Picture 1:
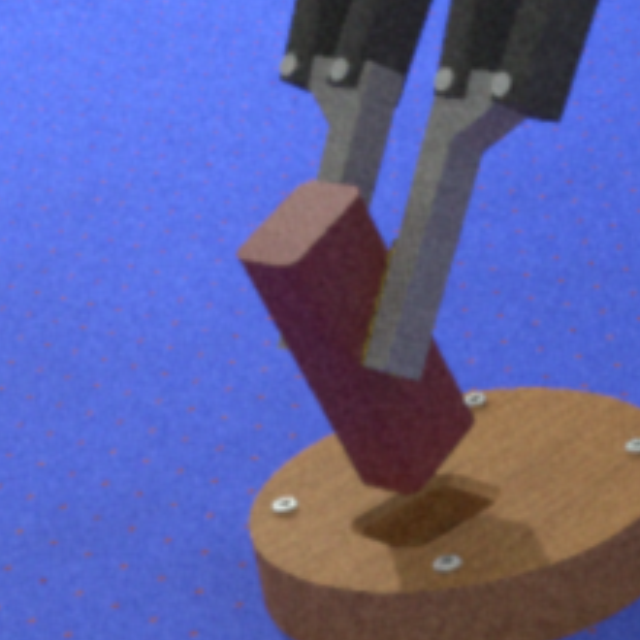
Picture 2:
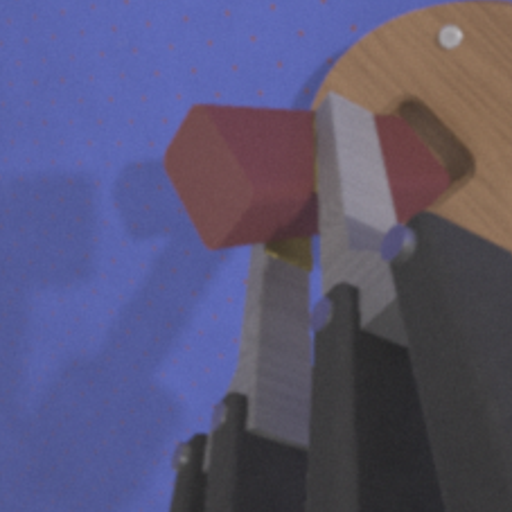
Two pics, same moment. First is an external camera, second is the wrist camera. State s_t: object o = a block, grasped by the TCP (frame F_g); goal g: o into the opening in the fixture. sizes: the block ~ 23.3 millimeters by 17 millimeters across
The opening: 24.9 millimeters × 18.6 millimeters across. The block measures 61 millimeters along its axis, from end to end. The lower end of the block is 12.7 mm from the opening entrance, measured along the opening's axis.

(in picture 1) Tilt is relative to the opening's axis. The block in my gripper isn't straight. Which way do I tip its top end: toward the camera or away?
Away from the camera.
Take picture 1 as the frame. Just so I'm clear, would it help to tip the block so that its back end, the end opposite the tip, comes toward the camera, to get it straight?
No
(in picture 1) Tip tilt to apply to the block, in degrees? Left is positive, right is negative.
+14°
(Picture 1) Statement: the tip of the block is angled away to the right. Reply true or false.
true
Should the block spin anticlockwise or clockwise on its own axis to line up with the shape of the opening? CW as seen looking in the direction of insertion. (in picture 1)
clockwise
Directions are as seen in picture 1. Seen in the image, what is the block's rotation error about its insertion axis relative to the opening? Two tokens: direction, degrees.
anticlockwise 5
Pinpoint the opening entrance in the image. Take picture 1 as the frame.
[426, 509]
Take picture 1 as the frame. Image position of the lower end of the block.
[418, 449]
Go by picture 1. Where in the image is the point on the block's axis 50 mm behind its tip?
[319, 263]
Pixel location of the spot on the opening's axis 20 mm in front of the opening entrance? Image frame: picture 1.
[410, 419]
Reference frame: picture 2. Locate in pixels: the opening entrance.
[415, 153]
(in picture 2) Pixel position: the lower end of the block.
[402, 168]
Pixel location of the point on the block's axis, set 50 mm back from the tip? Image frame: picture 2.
[248, 174]
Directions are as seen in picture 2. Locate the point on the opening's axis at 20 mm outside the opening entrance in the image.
[386, 174]
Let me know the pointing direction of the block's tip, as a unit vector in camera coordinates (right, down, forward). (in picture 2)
[0.73, -0.03, 0.68]
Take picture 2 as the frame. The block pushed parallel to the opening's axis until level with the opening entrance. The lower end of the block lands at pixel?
[420, 155]
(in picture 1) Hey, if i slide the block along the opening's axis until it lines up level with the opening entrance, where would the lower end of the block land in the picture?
[428, 506]
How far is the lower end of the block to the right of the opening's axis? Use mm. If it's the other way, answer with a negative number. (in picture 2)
1.3
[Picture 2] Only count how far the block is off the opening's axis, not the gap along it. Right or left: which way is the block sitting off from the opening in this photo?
right
